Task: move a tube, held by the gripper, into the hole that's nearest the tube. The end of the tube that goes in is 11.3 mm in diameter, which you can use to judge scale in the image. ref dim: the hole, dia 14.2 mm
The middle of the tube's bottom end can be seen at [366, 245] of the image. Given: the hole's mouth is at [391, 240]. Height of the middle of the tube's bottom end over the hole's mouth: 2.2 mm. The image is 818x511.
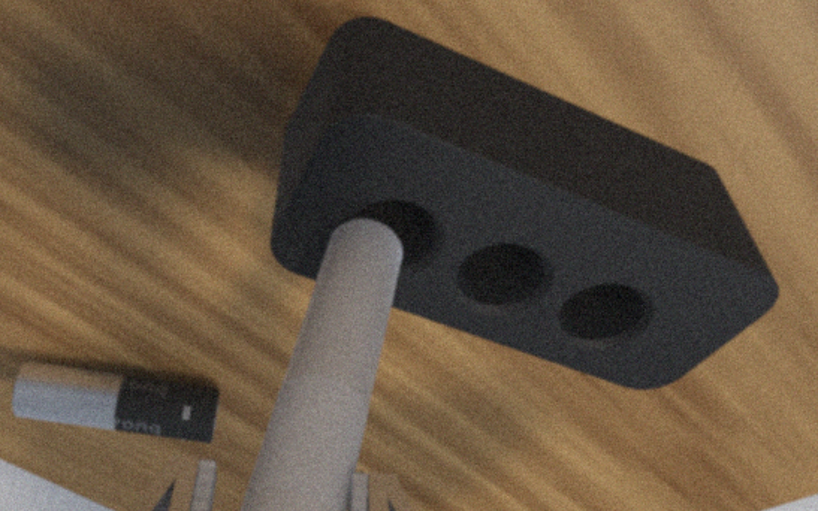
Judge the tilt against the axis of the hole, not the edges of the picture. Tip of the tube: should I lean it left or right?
Left.

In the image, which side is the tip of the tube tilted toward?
Right

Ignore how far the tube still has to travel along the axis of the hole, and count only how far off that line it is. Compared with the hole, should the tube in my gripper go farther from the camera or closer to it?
It should go farther from the camera.

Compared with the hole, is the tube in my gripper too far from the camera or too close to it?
It's too close to the camera.

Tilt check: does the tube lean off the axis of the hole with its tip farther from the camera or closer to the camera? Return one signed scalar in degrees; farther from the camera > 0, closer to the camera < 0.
2

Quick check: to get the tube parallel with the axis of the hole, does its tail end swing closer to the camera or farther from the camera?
Farther
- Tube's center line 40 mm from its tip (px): [307, 462]
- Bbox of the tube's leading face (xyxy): [334, 219, 399, 269]
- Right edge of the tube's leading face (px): [399, 248]
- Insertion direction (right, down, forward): [0.06, -0.72, 0.69]
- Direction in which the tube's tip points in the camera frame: [0.23, -0.69, 0.68]
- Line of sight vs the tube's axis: 41°
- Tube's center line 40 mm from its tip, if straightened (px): [365, 472]
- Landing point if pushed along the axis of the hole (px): [366, 235]
